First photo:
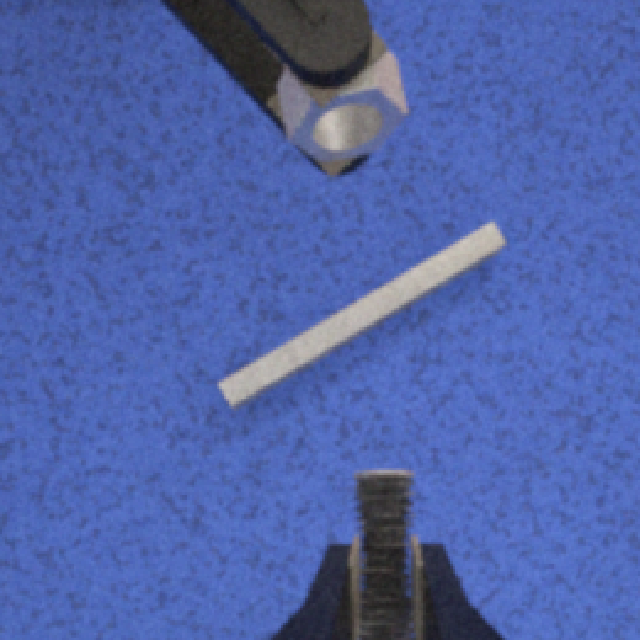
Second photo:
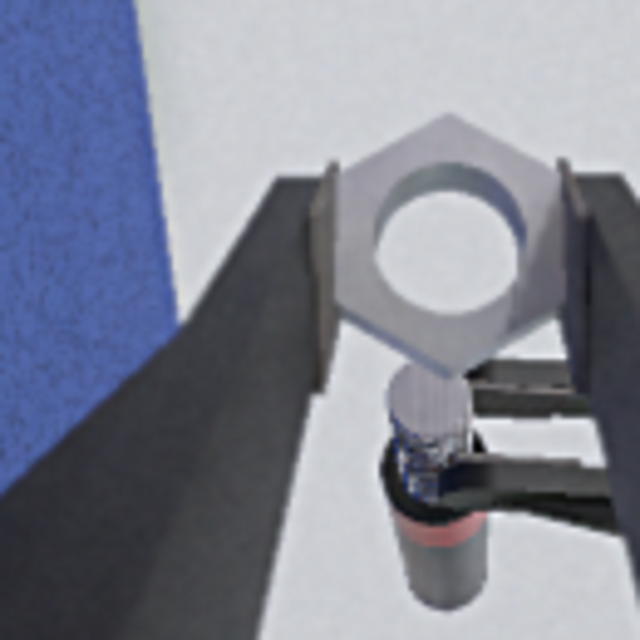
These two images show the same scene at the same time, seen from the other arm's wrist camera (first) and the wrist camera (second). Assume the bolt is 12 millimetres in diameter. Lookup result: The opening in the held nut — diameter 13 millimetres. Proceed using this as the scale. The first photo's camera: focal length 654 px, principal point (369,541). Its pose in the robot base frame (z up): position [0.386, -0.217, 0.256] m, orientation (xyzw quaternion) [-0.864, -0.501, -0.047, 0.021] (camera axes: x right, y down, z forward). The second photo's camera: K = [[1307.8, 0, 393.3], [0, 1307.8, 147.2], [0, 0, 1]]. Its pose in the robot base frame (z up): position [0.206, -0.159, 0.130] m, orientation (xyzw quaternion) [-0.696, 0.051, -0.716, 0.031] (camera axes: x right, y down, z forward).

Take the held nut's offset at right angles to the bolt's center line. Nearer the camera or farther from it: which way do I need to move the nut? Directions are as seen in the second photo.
Farther from it.
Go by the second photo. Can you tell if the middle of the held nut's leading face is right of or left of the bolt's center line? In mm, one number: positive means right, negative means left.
+3.2
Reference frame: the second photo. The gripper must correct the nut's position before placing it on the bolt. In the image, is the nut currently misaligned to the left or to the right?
To the right
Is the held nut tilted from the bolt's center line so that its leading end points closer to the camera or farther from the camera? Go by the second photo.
Farther
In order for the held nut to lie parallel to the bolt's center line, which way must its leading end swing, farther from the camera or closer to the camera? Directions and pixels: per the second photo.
Closer
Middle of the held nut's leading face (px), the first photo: (348,128)
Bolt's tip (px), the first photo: (383,473)
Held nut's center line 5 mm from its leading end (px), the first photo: (342,101)
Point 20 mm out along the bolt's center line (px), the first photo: (382,365)
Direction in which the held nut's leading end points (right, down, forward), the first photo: [0.20, 0.98, 0.02]
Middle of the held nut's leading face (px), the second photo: (447,260)
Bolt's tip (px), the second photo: (428,396)
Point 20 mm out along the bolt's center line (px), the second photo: (423,349)
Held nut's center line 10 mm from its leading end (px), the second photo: (449,236)
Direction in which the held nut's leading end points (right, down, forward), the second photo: [0.02, 0.28, 0.96]
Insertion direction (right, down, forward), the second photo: [0.05, 0.46, 0.89]
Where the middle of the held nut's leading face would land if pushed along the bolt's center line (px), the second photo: (455,438)
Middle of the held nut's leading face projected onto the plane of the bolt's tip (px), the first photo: (351,471)
